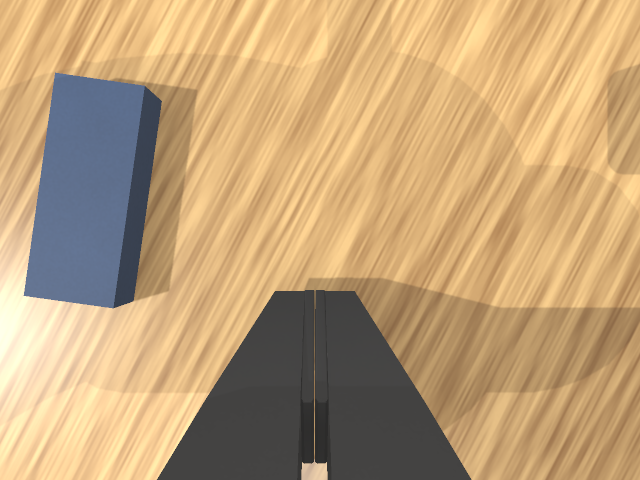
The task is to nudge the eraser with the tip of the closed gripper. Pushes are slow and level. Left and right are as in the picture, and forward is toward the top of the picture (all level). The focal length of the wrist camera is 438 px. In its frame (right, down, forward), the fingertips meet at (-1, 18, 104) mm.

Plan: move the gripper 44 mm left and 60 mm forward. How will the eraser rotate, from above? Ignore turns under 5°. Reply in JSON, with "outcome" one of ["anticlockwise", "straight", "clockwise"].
{"outcome": "anticlockwise"}
